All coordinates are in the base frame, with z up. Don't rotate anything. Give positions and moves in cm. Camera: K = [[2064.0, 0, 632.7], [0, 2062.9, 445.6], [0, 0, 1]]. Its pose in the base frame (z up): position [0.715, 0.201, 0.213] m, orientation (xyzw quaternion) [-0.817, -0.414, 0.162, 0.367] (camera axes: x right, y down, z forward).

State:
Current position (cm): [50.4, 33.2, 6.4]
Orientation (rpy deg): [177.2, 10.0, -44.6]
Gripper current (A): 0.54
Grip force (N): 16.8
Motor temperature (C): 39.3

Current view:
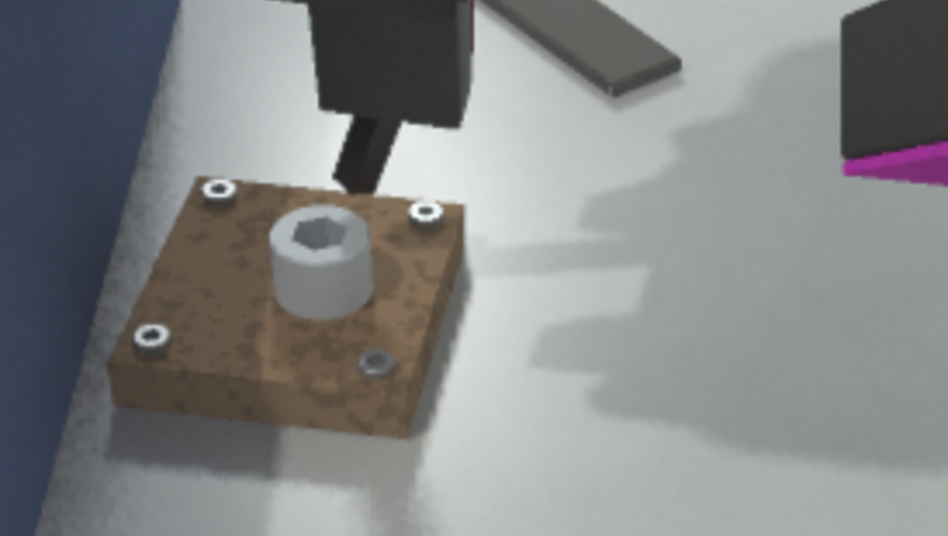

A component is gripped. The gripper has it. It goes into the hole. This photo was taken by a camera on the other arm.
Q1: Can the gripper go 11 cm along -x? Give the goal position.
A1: [39.4, 33.2, 6.4]
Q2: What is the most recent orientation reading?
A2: [177.2, 10.0, -44.6]
